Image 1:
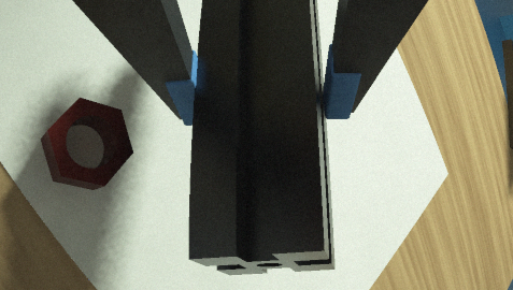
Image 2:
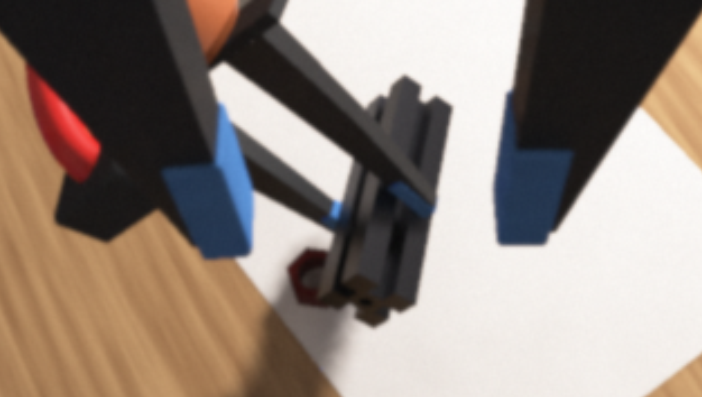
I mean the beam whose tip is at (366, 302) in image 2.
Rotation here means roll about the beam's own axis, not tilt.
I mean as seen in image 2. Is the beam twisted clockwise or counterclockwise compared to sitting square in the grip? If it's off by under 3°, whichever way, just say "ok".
Counterclockwise
